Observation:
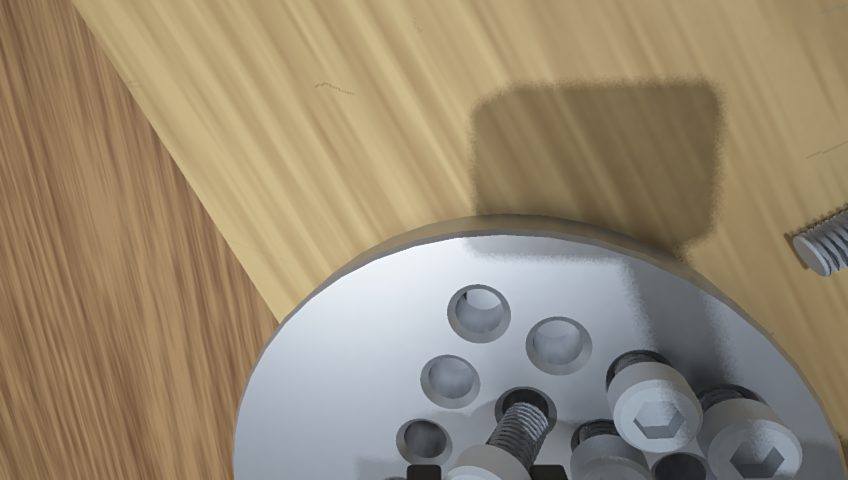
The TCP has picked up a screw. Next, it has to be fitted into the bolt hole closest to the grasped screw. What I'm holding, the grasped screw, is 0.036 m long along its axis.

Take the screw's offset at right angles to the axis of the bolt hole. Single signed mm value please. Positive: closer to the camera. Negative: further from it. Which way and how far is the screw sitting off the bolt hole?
-1.3

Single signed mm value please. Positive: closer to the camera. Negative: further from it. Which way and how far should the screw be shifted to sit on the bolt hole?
1.3

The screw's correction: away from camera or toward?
Toward the camera.

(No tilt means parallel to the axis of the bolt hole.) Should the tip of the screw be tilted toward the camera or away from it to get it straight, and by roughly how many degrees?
Toward the camera, 3°

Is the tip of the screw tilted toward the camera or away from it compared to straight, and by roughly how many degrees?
Away from the camera, 3°

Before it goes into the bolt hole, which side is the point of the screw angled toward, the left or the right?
It's angled toward the right.
